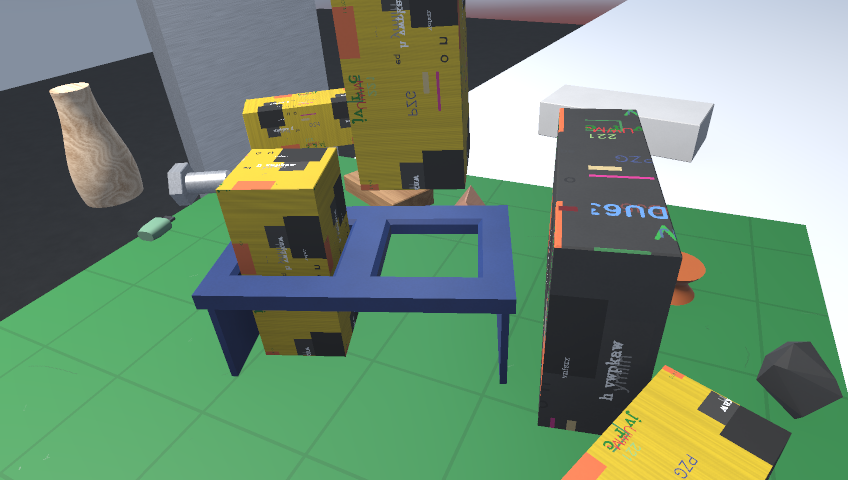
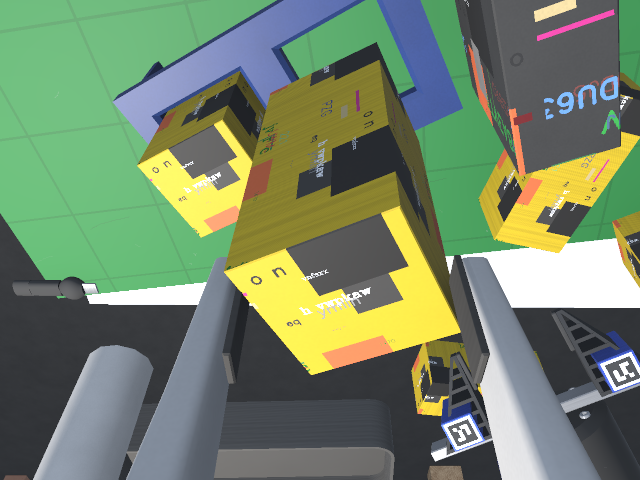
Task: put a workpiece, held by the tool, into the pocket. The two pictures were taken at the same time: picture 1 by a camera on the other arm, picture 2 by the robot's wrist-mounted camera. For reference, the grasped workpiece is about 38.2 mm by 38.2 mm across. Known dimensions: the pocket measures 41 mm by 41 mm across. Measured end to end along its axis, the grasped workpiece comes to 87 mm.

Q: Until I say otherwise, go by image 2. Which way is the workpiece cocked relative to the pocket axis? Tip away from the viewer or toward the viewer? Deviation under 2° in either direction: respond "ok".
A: ok
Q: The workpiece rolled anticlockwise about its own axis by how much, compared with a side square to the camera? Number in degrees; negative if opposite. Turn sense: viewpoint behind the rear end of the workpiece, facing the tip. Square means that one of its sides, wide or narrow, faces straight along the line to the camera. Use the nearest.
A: +24
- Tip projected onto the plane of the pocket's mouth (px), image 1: (424, 246)
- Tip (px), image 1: (419, 167)
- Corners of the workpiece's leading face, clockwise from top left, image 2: (270, 92), (376, 41), (418, 141), (322, 180)
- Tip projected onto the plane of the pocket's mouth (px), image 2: (344, 76)
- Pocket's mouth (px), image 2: (349, 72)
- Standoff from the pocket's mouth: 37.3 mm
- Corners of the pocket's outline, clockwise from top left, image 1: (390, 221), (478, 220), (477, 274), (375, 273)
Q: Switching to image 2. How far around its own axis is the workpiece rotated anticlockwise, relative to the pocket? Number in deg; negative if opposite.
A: -2
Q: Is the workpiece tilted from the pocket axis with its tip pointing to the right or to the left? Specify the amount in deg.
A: 1° right
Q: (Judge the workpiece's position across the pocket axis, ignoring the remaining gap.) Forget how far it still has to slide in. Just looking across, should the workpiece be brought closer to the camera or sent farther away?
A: closer
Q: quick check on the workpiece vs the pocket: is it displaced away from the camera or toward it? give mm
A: away from the camera, 1.5 mm
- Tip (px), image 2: (346, 117)
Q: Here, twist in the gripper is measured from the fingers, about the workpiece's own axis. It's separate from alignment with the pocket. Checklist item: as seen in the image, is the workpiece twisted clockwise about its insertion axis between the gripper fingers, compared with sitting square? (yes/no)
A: No
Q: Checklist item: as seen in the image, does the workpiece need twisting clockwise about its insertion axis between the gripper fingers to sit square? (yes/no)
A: Yes
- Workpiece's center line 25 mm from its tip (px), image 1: (413, 105)
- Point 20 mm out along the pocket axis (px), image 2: (351, 92)
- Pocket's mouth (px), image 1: (430, 245)
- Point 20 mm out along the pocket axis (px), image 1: (427, 205)
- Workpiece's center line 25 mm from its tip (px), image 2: (347, 154)
